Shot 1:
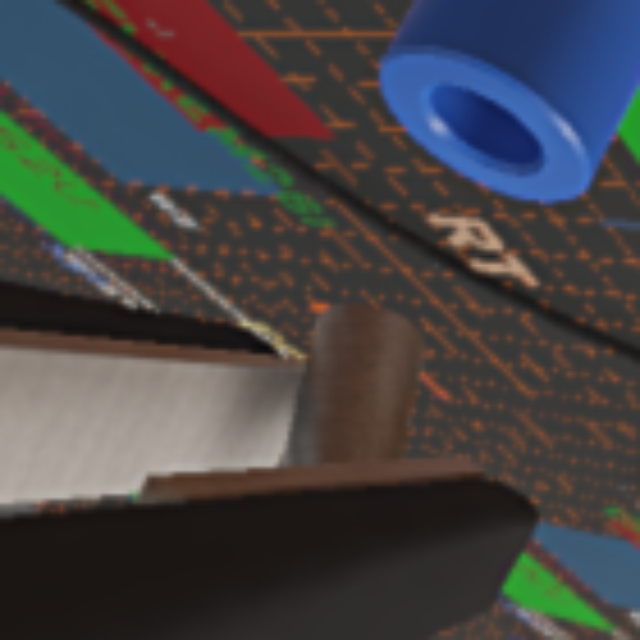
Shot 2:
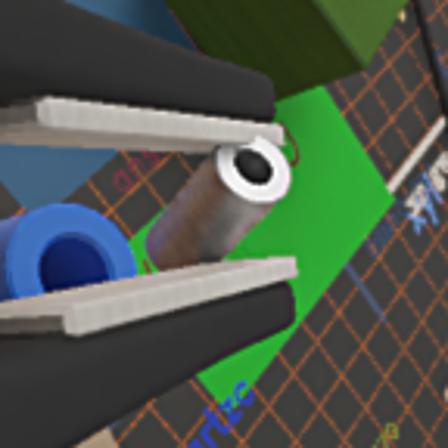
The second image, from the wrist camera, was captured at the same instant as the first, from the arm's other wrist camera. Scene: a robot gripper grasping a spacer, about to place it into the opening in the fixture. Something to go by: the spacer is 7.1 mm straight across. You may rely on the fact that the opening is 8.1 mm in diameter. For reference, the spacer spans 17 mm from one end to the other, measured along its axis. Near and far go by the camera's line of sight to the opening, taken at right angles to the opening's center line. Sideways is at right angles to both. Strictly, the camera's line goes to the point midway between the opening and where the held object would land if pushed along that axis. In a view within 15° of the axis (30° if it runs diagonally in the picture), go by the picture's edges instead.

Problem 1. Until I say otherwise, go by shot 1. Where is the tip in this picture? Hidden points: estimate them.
[370, 337]

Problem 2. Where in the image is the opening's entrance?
[482, 131]

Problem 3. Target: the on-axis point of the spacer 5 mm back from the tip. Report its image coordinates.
[356, 401]

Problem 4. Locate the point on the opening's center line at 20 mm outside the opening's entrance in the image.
[348, 382]

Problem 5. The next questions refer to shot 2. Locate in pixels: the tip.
[180, 249]

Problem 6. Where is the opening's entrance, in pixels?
[77, 274]

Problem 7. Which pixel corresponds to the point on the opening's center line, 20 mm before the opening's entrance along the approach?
[199, 241]

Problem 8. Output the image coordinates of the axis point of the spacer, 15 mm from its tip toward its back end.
[245, 177]

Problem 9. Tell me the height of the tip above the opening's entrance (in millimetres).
16 mm

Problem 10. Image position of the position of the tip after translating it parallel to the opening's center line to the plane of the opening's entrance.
[82, 276]

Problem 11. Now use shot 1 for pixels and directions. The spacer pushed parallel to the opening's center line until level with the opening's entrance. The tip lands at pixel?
[479, 134]

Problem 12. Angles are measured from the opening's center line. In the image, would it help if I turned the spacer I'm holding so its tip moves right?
Yes

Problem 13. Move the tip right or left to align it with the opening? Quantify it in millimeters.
0 mm

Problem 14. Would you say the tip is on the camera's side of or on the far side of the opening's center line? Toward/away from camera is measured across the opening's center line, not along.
Far side

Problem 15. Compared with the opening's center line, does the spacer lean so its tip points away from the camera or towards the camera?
Away

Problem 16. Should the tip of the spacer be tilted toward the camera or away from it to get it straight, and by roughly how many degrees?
Toward the camera, 17°
